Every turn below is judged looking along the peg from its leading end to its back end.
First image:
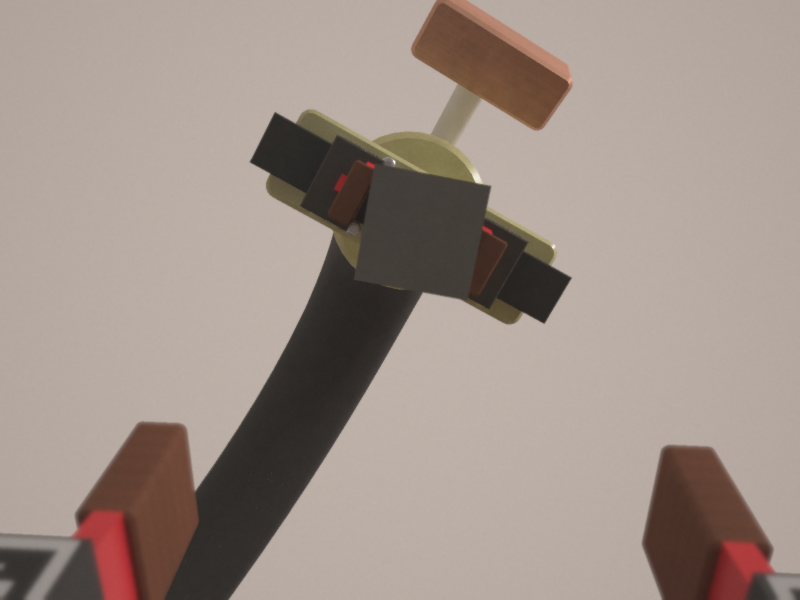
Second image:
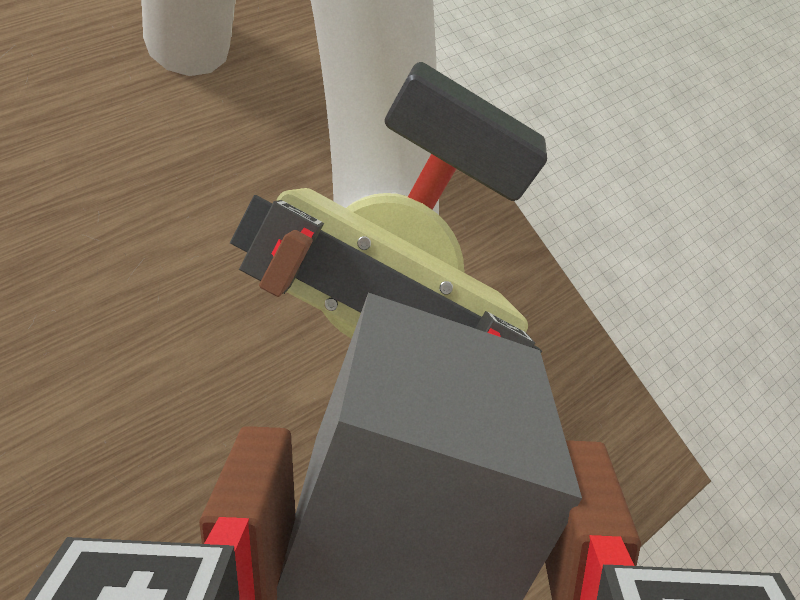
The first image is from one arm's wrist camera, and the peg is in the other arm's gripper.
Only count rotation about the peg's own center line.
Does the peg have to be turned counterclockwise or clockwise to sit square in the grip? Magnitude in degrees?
clockwise, 18 degrees

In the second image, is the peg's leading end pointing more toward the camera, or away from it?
away
